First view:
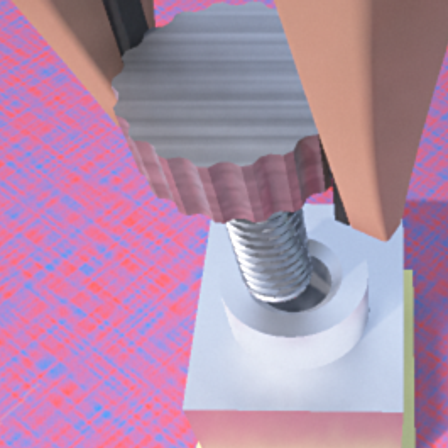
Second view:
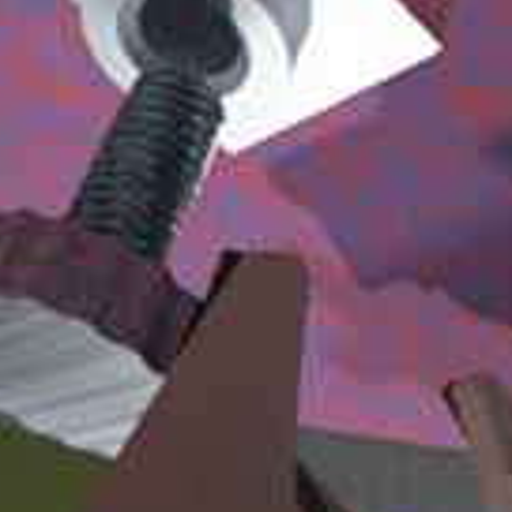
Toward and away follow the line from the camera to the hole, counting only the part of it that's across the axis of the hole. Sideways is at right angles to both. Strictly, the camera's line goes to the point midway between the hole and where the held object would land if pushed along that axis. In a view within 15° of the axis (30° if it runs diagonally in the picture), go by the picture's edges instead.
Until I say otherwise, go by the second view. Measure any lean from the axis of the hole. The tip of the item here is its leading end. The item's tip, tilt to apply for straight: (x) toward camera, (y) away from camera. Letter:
y

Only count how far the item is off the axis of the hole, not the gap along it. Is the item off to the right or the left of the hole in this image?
The right

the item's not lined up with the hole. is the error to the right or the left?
to the right

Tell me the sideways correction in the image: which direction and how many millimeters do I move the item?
Left, 2.8 mm

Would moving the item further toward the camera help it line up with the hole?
Yes
